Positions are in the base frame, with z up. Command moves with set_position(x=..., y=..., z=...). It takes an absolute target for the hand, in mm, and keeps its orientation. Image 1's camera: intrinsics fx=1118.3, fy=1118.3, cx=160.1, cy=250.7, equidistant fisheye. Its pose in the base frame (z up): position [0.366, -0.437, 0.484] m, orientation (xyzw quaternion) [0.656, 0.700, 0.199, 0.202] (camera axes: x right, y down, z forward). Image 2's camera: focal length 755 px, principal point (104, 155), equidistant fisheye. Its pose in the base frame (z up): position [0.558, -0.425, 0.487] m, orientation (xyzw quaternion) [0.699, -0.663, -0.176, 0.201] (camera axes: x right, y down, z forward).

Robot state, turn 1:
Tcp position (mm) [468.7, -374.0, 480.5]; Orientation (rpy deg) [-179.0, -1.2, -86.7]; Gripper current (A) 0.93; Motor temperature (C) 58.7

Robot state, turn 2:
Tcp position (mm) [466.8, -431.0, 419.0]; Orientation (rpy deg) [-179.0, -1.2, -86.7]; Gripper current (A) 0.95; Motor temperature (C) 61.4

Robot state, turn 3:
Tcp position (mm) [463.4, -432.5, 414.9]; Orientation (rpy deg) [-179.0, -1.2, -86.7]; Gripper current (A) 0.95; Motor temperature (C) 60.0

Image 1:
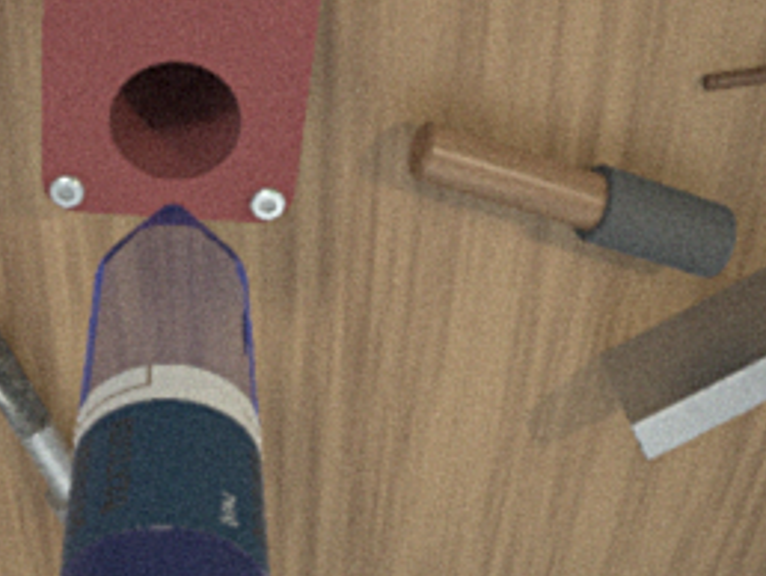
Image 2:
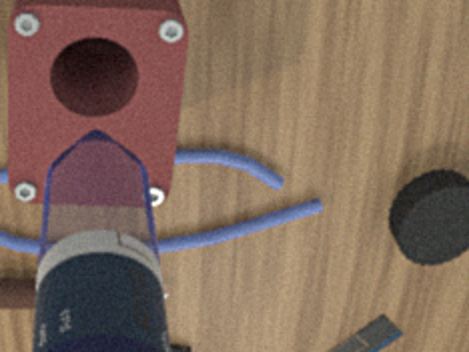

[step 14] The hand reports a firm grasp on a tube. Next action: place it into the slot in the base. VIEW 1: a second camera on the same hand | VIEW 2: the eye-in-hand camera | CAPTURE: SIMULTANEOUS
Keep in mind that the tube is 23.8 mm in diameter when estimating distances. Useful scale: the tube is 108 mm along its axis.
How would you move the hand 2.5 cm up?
set_position(x=463.4, y=-432.5, z=439.9)

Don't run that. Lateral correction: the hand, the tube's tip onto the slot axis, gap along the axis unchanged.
set_position(x=463.4, y=-432.4, z=414.9)

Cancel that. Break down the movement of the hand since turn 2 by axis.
[-3.4, -1.5, -4.1]
